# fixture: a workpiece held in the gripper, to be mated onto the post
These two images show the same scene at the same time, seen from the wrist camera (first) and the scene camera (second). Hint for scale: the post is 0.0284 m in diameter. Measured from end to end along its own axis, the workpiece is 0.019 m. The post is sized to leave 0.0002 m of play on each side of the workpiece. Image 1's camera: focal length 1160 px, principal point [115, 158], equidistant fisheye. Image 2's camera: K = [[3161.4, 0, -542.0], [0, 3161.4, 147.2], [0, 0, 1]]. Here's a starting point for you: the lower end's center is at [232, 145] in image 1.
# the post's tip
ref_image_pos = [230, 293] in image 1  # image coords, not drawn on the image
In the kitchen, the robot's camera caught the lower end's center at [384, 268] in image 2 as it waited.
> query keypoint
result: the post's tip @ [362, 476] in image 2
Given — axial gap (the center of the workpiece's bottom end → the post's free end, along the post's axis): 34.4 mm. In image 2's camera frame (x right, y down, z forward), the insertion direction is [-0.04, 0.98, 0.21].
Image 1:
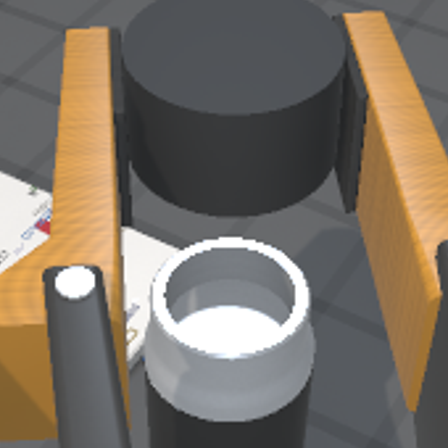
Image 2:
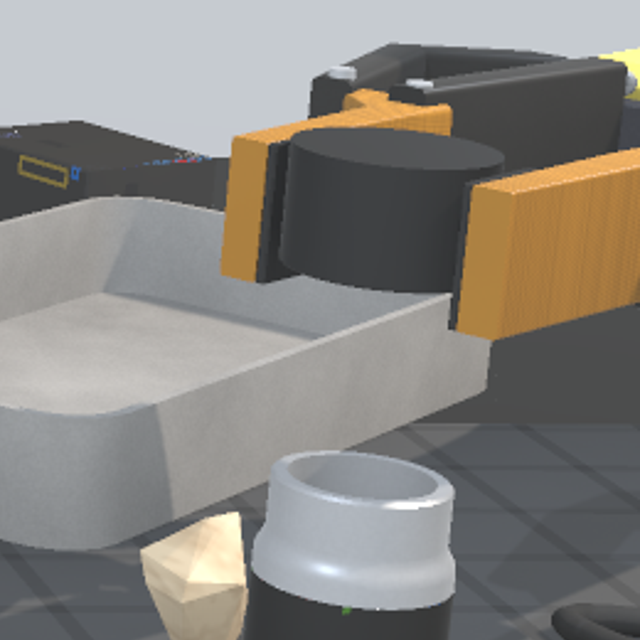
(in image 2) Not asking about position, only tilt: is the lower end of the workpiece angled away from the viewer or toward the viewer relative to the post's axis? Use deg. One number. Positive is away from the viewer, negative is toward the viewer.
0
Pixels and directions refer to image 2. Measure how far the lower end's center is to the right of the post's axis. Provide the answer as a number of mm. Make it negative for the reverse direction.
0.0
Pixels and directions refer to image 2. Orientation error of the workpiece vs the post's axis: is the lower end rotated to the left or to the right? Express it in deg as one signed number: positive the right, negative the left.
0
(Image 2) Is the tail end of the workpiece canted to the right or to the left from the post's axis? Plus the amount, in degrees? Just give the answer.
0°
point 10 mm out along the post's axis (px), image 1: [230, 254]
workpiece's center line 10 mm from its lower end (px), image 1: [232, 95]
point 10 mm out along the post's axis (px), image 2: [368, 416]
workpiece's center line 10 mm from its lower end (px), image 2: [390, 206]
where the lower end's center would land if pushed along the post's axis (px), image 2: [362, 476]
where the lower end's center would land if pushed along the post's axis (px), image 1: [230, 293]
